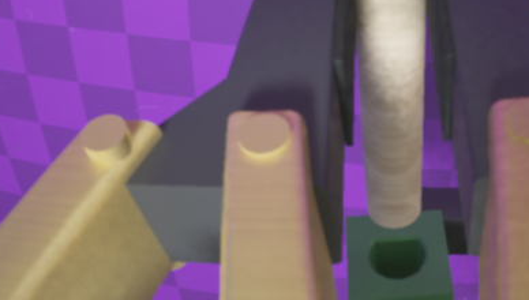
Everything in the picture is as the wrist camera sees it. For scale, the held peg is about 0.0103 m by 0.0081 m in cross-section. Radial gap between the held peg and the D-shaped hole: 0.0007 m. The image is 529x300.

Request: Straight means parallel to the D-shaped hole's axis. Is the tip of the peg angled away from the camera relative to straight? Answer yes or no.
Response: no

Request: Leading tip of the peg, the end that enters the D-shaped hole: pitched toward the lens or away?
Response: Toward the lens

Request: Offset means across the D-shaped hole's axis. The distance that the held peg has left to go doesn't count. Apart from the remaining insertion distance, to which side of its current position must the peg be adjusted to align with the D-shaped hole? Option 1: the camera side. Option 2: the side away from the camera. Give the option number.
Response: 1

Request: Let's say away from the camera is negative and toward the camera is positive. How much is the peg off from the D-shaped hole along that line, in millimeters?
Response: -1.9 mm

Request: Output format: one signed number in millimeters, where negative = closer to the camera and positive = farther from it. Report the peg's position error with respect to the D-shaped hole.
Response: 1.9
